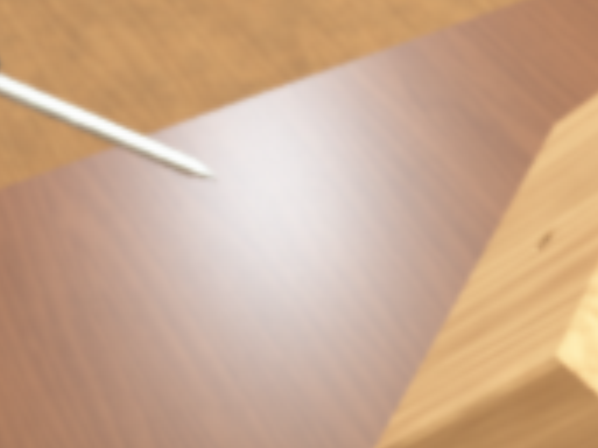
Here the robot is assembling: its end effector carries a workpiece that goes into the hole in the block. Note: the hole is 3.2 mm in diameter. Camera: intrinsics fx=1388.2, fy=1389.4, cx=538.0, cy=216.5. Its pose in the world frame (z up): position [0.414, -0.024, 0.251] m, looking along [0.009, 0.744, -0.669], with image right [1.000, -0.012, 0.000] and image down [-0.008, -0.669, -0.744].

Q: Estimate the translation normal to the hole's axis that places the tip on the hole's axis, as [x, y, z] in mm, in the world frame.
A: [25.2, -13.1, 31.7]
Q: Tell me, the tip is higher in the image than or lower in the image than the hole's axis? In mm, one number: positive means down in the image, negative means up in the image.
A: 26
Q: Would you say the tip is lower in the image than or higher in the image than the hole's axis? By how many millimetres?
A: lower, 26 mm
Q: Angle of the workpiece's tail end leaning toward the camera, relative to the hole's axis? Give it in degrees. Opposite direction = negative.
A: 10
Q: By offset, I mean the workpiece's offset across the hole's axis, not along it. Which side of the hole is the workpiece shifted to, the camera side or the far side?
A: The far side, 34 mm.
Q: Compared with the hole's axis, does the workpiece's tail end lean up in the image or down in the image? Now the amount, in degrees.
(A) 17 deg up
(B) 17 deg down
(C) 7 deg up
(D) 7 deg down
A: B
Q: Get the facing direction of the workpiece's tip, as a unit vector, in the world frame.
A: [0.82, 0.05, -0.57]
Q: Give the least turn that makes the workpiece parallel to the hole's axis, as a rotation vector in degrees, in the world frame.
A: [-11, 8, -15]
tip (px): (216, 178)
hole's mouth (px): (544, 240)
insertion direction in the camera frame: [0.70, 0.66, 0.26]
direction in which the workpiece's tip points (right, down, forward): [0.82, 0.38, 0.43]
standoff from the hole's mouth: 37 mm
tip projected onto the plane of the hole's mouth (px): (388, 328)
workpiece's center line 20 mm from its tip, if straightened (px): (116, 91)
